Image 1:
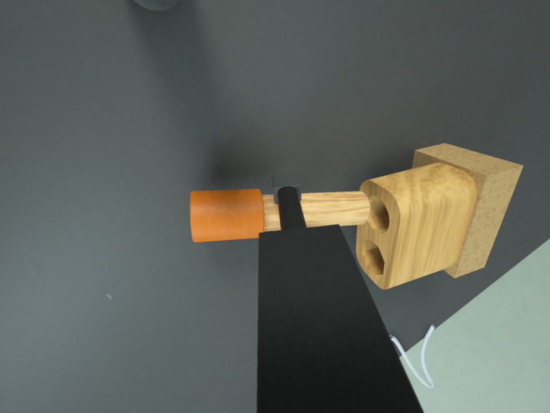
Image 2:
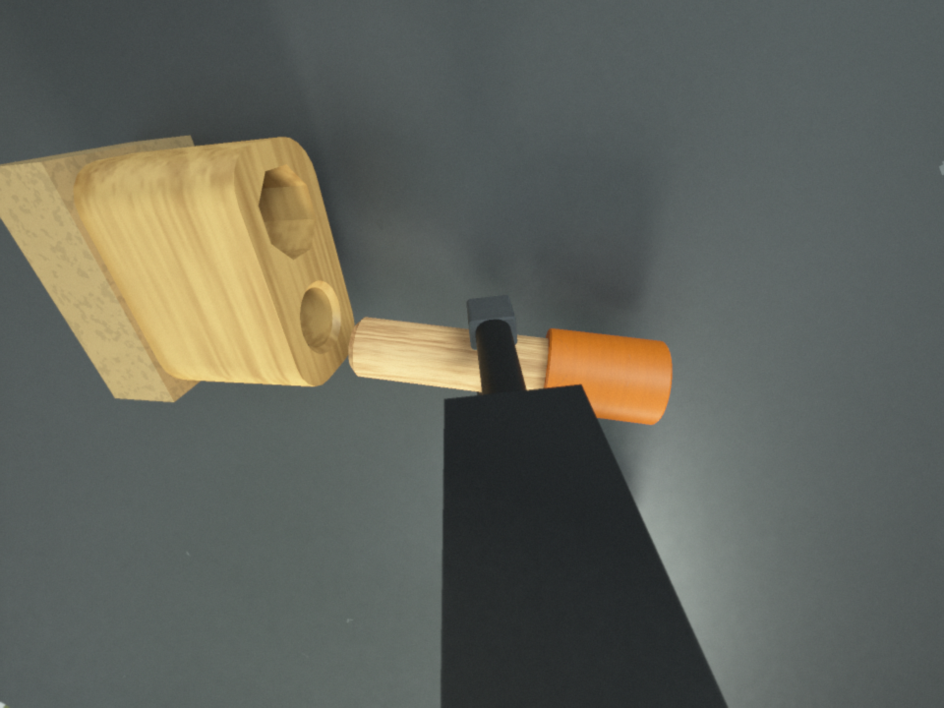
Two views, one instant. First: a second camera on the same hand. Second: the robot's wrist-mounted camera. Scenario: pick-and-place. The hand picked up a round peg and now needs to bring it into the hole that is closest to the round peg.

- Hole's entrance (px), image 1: (376, 214)
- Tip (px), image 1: (363, 207)
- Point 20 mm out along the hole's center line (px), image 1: (344, 223)
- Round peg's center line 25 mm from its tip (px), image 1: (318, 210)
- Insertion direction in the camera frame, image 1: [0.95, -0.24, 0.20]
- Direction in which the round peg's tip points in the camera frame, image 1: [0.98, -0.05, 0.20]
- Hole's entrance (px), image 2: (322, 317)
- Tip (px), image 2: (356, 345)
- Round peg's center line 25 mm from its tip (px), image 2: (440, 356)
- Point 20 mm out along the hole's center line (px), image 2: (384, 318)
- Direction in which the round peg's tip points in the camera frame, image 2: [-0.99, -0.12, 0.08]
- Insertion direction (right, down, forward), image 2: [-0.97, -0.03, 0.25]
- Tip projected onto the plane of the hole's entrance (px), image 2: (326, 345)
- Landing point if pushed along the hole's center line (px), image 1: (379, 203)
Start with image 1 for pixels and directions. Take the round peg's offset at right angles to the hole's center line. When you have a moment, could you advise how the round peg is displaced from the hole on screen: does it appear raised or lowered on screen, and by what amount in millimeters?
Raised, 5.5 mm
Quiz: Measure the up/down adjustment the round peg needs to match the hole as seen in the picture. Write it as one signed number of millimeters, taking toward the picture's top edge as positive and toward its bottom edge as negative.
-5.5 mm
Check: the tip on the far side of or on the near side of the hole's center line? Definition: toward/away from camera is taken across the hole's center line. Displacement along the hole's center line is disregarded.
Near side
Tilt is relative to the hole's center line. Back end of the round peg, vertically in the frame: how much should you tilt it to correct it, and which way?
11°, down
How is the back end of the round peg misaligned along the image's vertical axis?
Tilted up
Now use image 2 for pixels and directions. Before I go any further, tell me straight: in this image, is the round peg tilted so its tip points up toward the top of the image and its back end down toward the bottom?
Yes
